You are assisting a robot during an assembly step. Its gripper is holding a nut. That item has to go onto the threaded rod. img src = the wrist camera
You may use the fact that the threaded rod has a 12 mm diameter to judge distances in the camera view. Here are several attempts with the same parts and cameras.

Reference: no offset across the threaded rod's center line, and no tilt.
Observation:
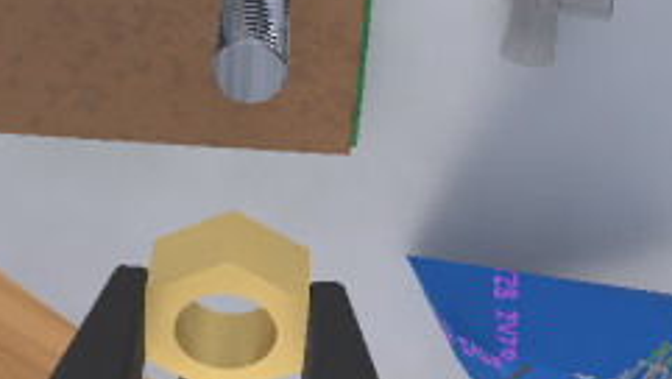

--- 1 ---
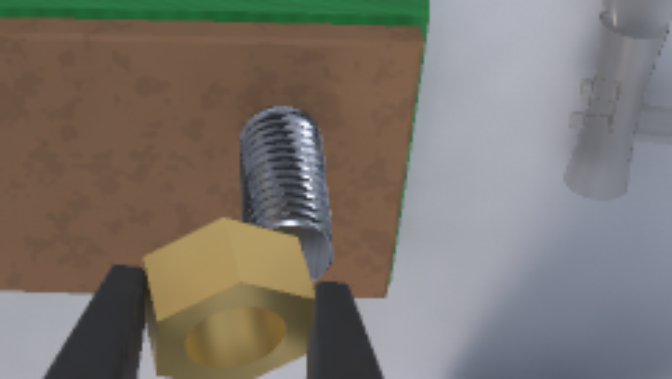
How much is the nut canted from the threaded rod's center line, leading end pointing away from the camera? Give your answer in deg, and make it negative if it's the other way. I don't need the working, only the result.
-9
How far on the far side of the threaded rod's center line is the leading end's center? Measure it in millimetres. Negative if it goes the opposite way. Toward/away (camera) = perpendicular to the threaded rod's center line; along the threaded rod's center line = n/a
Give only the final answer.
-1.2
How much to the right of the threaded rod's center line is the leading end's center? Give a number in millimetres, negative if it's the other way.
-8.9
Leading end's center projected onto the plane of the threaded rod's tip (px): [218, 252]
